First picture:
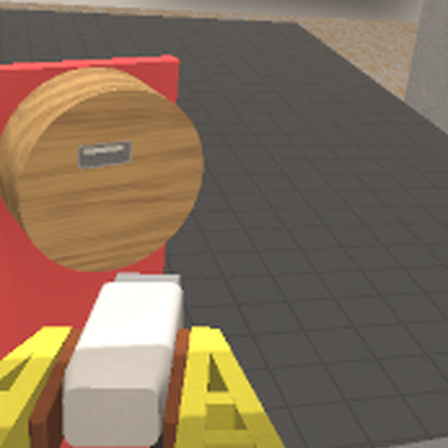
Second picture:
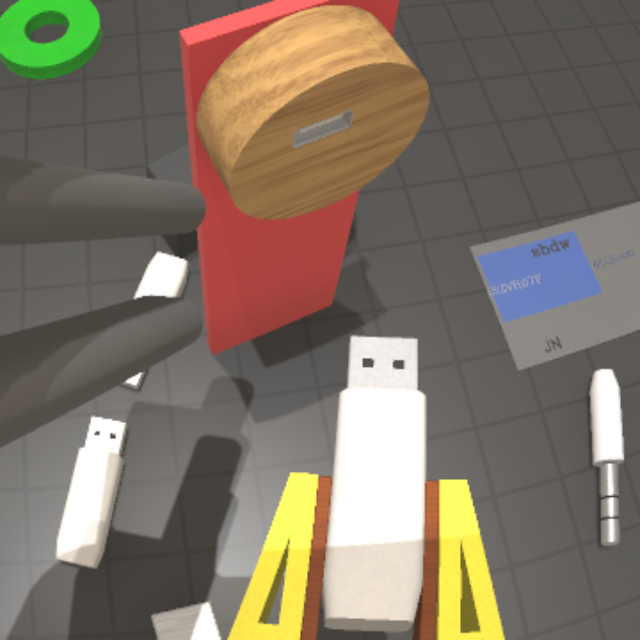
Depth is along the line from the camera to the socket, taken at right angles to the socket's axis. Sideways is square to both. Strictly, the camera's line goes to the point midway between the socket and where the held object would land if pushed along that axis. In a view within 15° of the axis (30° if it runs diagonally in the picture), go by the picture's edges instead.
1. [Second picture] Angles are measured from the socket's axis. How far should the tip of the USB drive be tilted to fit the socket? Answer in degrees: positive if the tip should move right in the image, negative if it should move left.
-25°

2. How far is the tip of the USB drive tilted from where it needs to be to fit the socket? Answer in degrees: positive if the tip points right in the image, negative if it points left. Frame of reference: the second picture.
+25°

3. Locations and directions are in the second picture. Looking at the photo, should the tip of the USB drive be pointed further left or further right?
It should be pointed further left.

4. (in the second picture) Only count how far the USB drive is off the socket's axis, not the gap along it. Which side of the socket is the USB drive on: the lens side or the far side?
the far side

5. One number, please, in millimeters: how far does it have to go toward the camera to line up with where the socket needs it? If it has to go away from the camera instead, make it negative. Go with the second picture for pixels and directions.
+6 mm

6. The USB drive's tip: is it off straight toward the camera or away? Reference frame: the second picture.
Away, by 24°.

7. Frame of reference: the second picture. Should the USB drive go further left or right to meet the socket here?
right
